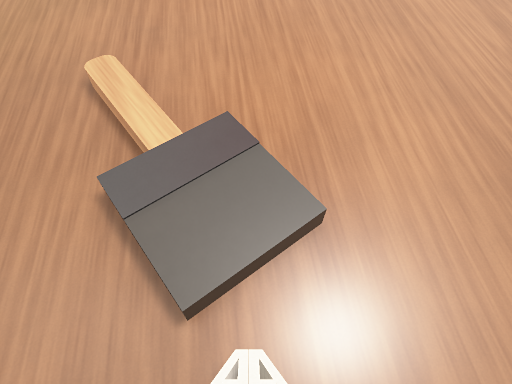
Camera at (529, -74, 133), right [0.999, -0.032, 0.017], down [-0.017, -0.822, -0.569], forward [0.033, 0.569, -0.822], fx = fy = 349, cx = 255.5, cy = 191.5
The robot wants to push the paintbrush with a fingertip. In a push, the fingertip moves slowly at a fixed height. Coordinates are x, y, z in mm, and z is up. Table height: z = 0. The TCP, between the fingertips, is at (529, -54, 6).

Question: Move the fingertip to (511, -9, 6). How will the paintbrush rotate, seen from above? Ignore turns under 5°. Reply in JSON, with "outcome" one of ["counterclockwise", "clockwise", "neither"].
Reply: {"outcome": "neither"}
